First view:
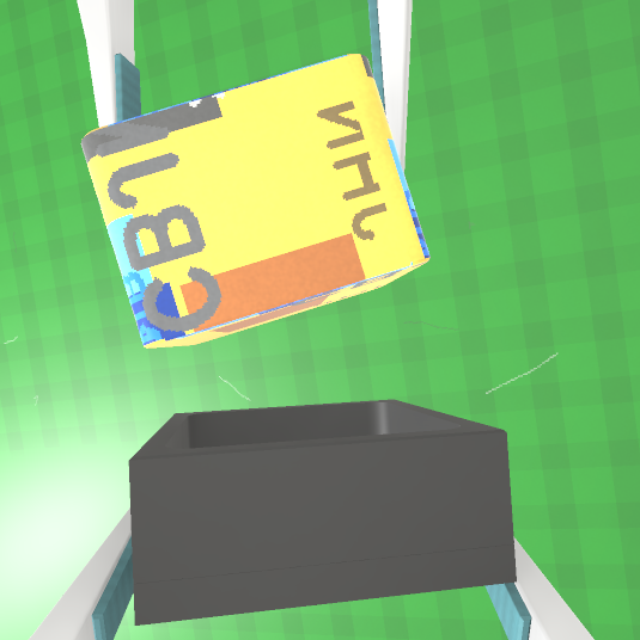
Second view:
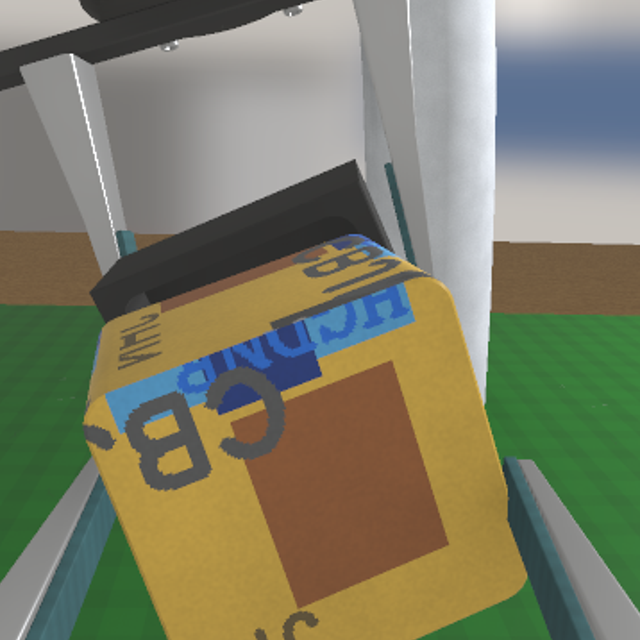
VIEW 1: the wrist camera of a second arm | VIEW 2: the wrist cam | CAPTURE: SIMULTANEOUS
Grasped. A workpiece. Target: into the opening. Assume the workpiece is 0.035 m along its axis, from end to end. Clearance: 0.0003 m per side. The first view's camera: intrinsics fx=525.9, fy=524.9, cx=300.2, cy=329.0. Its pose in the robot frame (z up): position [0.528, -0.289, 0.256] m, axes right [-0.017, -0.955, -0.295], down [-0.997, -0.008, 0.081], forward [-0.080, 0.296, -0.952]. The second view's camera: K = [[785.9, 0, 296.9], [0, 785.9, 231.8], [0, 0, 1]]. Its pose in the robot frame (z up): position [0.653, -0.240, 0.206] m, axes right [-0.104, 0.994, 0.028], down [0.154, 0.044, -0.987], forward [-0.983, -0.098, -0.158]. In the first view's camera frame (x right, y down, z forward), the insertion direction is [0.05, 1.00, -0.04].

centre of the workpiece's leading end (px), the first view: x=288, y=311
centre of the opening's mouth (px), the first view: x=301, y=419
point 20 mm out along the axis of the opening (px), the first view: x=296, y=323
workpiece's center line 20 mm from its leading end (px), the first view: x=259, y=218
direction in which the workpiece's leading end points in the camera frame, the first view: [0.30, 0.95, -0.01]
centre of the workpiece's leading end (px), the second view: x=277, y=405
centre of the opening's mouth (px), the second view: x=281, y=365
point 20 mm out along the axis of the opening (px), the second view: x=274, y=413
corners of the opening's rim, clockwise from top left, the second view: x=116, y=303, x=347, y=208, x=441, y=426, x=221, y=506
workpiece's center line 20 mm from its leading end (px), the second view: x=300, y=454
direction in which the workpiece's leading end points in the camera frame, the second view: [-0.19, -0.16, 0.97]
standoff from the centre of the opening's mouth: 22.5 mm
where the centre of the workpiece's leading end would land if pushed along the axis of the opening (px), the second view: x=284, y=352
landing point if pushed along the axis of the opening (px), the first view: x=294, y=421
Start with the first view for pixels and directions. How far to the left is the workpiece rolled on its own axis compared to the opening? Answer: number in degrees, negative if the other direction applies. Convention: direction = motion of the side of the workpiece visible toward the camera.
6
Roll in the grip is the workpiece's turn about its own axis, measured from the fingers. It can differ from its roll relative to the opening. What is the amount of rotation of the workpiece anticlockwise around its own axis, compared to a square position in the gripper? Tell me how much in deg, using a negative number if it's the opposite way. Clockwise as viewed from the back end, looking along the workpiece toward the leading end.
18
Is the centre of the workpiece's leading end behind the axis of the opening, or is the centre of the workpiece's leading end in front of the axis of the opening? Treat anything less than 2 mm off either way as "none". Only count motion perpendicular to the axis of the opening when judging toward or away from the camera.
in front
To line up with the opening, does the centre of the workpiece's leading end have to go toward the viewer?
no
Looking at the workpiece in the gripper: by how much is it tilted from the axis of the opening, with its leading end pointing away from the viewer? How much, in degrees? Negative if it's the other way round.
2
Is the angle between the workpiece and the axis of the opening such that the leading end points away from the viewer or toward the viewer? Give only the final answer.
away
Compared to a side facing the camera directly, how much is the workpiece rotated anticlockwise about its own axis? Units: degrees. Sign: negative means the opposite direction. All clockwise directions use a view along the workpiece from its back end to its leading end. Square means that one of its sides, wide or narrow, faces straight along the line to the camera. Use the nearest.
1
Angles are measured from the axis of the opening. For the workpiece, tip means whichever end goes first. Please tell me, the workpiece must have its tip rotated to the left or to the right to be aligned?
To the left.
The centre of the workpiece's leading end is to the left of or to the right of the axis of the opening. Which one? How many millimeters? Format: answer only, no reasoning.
1.5 mm left
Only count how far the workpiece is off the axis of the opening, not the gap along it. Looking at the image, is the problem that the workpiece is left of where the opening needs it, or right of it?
It's left of it.
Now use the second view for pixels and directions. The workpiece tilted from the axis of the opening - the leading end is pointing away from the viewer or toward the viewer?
away
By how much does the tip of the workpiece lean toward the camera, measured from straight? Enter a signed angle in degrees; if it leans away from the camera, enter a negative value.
-8°
